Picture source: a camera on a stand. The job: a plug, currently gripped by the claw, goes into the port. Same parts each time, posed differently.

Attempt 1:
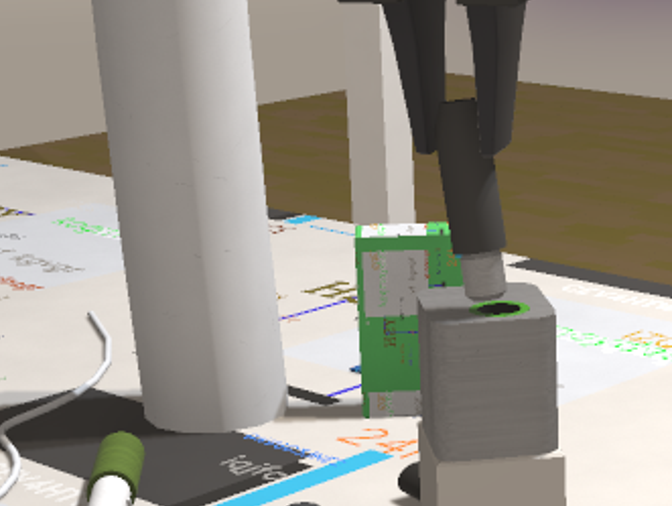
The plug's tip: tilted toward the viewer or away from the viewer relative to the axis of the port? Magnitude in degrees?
6 degrees toward
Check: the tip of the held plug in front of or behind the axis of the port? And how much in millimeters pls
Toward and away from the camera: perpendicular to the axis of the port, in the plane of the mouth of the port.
2.5 mm in front
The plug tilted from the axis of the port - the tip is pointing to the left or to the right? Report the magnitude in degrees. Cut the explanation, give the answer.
7 degrees right
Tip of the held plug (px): (487, 298)
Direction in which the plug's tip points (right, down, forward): [0.14, 0.98, 0.17]

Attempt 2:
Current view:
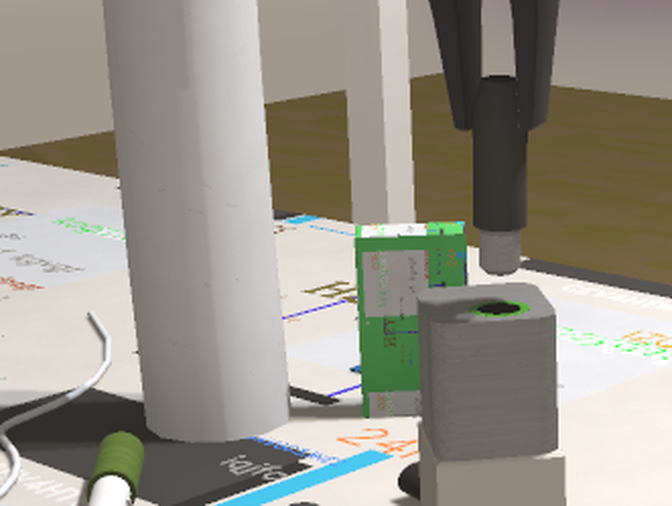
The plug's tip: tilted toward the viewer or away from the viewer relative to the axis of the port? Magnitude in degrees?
3 degrees away
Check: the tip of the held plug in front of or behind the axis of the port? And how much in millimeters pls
8.8 mm behind
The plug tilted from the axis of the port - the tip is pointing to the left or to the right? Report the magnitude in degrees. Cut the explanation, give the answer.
1 degree left
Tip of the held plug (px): (500, 271)
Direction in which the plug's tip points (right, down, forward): [-0.01, 0.95, 0.31]

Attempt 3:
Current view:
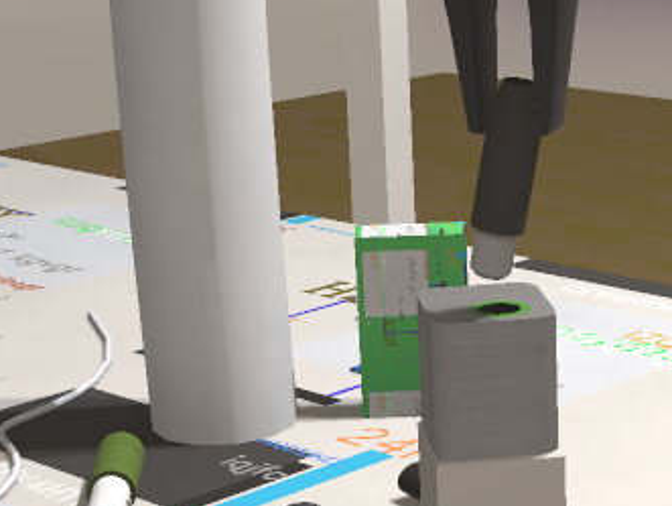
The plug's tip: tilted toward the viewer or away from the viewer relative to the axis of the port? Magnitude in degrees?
3 degrees away
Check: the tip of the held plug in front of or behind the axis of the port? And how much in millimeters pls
0.2 mm in front
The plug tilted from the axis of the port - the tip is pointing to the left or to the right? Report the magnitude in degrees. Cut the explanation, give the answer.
11 degrees left
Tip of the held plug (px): (489, 275)
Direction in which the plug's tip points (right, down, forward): [-0.18, 0.94, 0.29]

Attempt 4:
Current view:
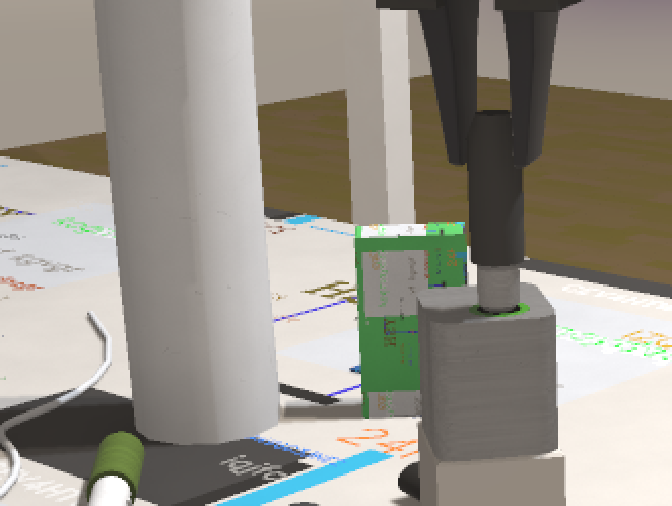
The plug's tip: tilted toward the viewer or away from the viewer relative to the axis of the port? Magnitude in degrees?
0 degrees
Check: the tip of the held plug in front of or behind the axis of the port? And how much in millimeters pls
0.0 mm
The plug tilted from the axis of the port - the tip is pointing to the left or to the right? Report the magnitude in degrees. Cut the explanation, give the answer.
0 degrees
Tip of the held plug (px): (499, 308)
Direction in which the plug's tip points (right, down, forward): [0.01, 0.97, 0.26]

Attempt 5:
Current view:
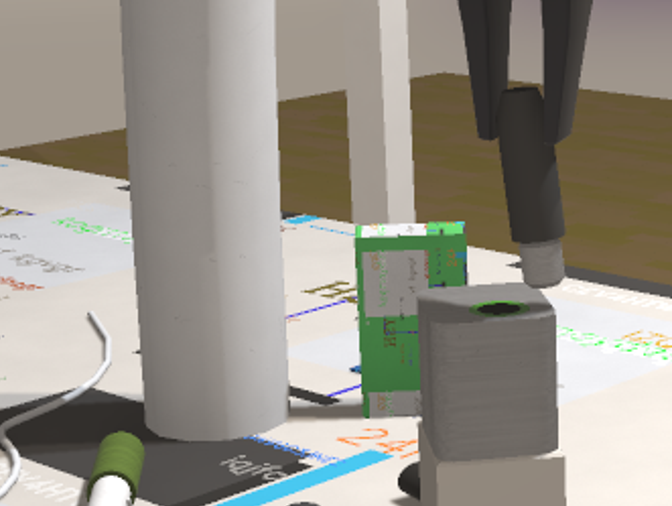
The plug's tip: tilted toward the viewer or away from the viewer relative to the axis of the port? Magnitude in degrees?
1 degree toward
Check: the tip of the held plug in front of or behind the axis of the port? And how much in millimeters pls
1.6 mm behind
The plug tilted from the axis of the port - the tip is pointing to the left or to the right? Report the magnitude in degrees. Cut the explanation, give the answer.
6 degrees right
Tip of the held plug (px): (545, 284)
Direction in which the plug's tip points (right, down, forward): [0.12, 0.96, 0.24]

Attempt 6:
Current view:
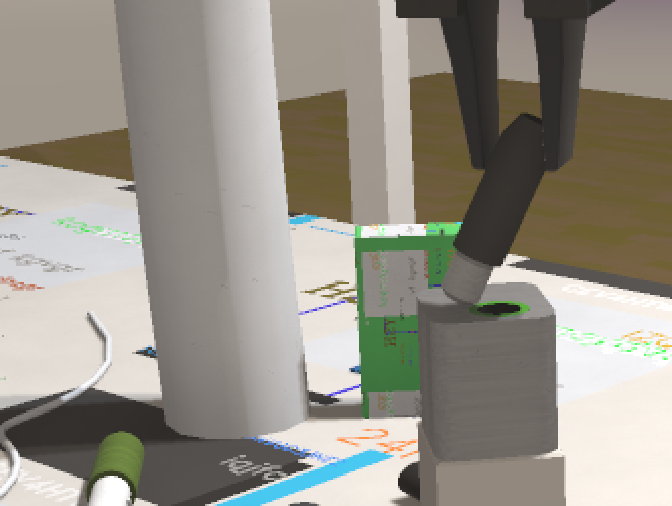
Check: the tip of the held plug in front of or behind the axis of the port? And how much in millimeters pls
2.6 mm behind
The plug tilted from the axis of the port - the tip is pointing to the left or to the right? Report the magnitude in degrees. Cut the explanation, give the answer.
25 degrees left
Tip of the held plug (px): (457, 298)
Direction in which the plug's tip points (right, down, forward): [-0.42, 0.88, 0.23]

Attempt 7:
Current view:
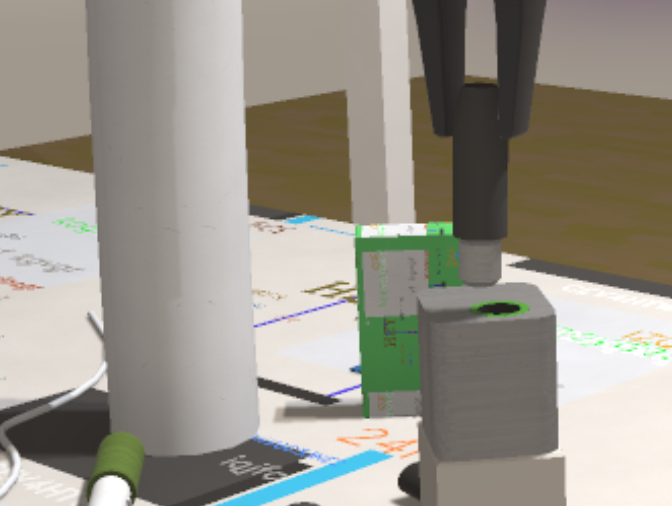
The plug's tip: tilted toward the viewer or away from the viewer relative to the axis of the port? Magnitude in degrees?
0 degrees
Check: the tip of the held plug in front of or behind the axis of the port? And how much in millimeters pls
2.2 mm in front
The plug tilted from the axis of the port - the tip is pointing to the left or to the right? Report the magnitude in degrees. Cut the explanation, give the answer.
2 degrees left
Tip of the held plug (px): (480, 283)
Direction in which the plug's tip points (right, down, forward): [-0.02, 0.97, 0.25]

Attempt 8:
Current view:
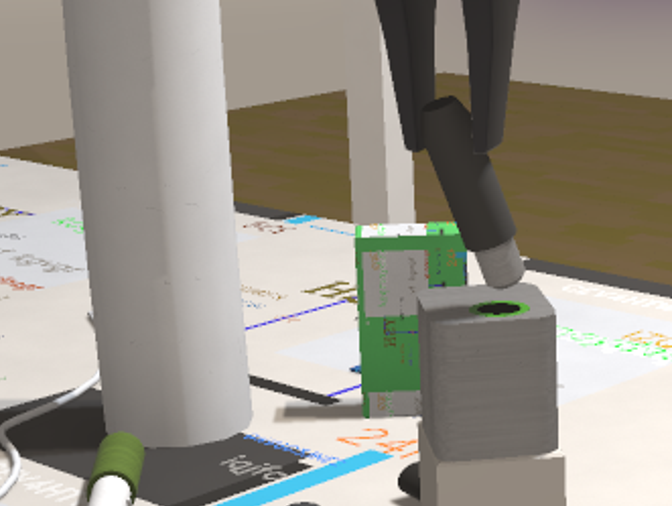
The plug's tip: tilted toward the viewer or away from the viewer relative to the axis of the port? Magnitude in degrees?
8 degrees away
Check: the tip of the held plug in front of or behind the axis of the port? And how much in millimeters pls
3.0 mm behind
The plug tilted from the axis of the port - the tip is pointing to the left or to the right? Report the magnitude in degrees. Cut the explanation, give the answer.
18 degrees right
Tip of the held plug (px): (507, 282)
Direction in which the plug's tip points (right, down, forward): [0.32, 0.87, 0.39]
